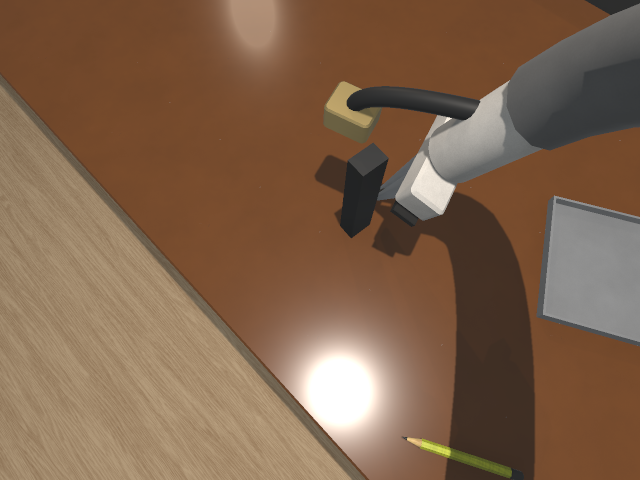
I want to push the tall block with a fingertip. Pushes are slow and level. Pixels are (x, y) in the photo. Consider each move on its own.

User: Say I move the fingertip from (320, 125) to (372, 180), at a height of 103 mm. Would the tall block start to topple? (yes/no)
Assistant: yes

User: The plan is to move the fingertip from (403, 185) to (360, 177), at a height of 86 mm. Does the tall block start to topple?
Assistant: Yes.

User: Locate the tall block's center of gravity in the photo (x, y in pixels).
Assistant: (360, 197)

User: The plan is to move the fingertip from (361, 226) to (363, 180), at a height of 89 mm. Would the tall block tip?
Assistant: Yes
